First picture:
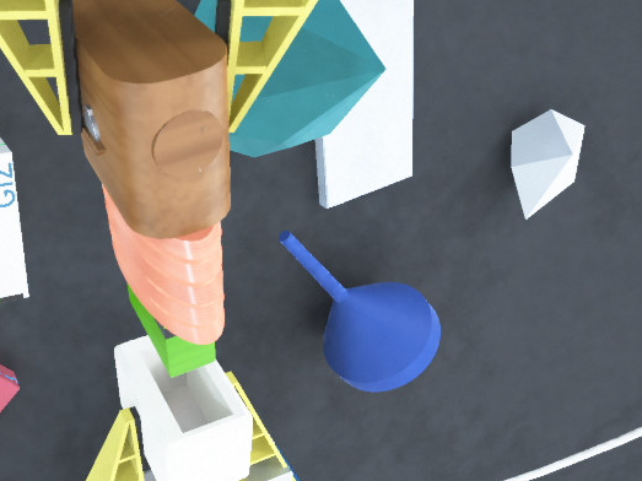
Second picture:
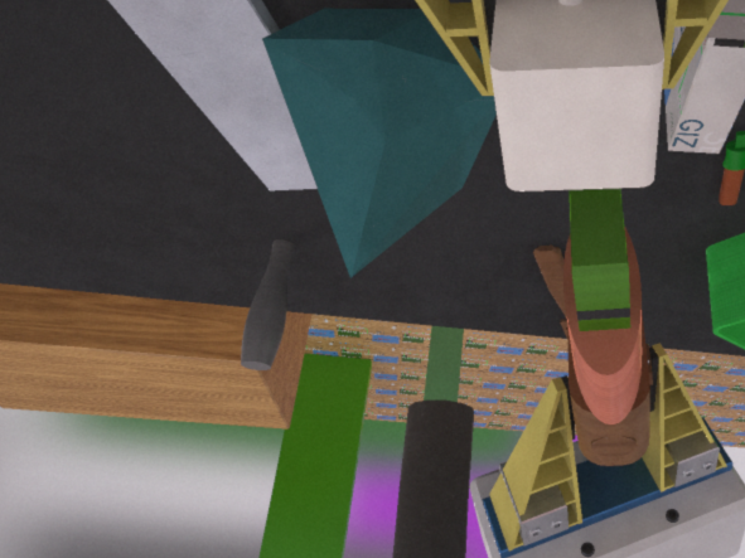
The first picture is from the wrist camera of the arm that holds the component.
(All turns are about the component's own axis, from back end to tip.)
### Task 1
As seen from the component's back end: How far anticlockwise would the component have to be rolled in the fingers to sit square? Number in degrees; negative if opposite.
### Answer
-20.6
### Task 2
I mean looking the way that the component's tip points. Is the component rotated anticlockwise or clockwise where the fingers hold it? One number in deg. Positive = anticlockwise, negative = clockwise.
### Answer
20.6
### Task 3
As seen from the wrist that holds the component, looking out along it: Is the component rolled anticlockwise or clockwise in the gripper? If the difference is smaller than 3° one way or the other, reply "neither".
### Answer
anticlockwise
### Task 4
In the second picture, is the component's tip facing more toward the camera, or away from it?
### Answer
toward
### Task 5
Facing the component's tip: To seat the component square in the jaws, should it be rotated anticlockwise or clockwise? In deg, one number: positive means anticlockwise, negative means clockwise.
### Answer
20.6
